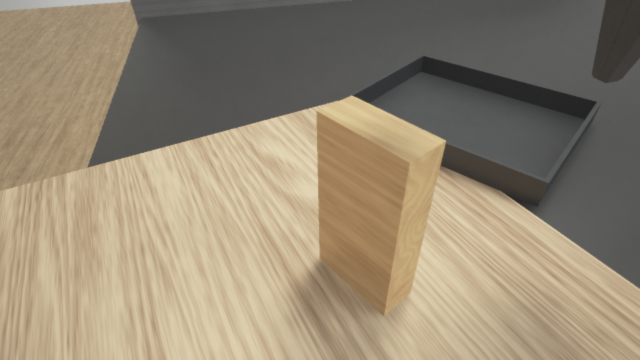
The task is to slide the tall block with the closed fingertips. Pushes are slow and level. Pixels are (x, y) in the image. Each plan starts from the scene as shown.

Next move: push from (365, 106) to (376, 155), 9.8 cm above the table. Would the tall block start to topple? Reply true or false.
true

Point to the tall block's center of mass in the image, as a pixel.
(368, 212)

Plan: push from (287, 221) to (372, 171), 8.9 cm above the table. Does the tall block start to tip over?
Yes.
